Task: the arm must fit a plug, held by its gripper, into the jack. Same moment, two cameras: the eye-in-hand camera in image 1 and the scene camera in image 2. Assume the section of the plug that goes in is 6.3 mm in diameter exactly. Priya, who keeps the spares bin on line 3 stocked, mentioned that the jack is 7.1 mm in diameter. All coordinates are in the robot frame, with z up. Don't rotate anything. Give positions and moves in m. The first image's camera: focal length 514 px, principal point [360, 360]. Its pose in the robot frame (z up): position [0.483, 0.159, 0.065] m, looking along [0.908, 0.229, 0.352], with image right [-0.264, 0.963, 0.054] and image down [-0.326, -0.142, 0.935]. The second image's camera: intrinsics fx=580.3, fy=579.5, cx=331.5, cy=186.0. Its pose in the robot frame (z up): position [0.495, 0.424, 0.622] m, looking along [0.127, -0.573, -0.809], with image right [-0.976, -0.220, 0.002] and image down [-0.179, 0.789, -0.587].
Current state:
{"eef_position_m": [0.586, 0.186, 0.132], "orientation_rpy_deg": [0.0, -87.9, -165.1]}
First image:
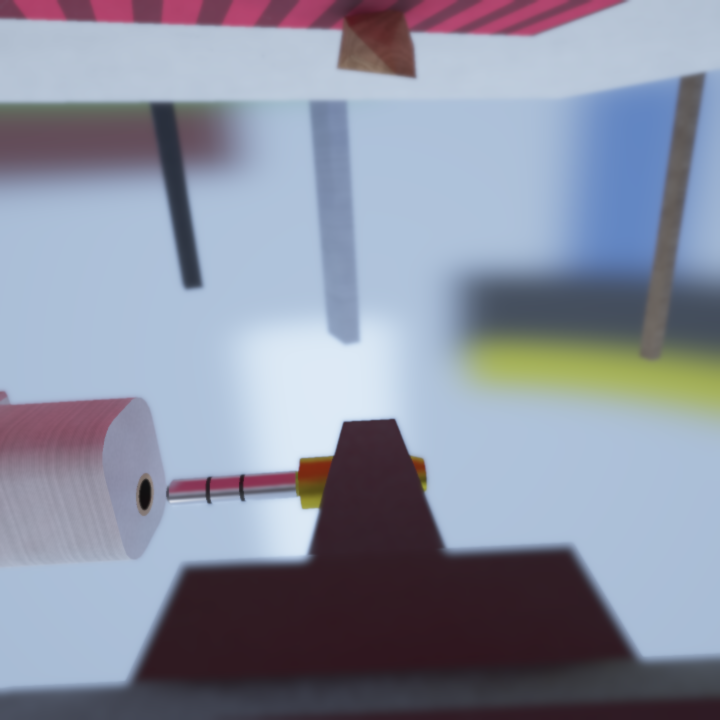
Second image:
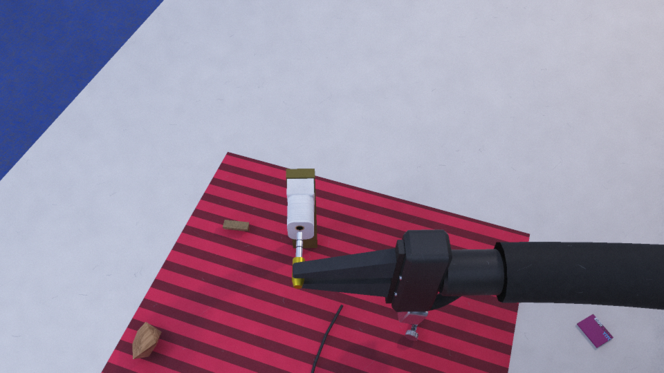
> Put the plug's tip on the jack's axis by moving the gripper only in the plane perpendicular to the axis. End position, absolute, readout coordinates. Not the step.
[0.586, 0.186, 0.132]
